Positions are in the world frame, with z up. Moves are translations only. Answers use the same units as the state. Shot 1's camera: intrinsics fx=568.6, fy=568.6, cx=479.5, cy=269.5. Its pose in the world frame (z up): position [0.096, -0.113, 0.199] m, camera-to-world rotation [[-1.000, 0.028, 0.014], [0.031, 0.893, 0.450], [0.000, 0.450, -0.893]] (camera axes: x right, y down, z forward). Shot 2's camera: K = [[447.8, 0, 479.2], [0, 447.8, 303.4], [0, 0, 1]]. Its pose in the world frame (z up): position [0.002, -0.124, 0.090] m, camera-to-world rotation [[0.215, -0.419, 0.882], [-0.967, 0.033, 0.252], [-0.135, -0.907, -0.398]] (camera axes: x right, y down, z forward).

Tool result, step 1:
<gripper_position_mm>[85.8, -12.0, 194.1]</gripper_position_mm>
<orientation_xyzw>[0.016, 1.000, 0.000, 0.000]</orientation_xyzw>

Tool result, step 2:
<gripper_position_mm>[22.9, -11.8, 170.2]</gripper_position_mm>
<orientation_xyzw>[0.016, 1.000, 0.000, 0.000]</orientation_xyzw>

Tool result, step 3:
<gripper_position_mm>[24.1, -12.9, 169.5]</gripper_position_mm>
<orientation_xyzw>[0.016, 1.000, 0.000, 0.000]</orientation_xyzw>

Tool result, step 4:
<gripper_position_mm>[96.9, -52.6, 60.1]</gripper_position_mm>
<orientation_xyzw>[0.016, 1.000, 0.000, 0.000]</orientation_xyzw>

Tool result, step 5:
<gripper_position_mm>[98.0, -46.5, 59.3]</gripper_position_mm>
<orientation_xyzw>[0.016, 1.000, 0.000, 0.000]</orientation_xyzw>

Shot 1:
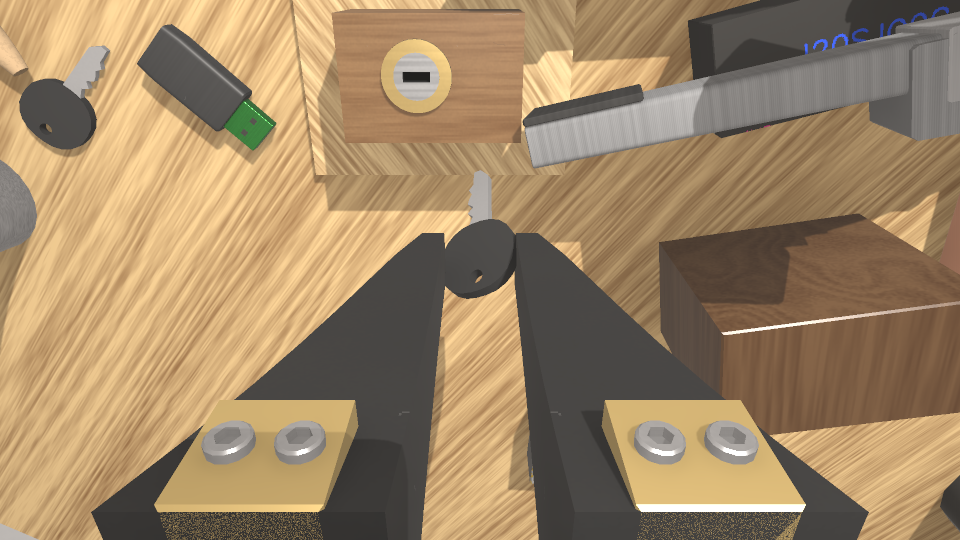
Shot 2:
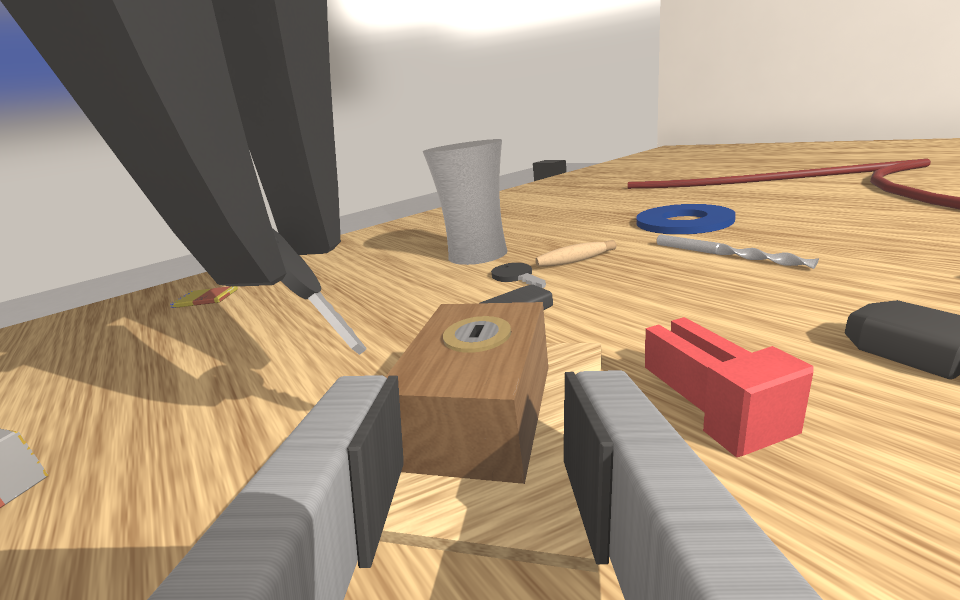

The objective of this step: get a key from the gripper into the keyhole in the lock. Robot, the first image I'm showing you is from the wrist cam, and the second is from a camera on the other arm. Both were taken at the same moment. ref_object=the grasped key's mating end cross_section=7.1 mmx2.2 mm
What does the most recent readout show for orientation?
[0.016, 1.000, 0.000, 0.000]

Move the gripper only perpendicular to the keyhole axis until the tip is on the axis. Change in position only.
[16.9, -27.7, 0.0]
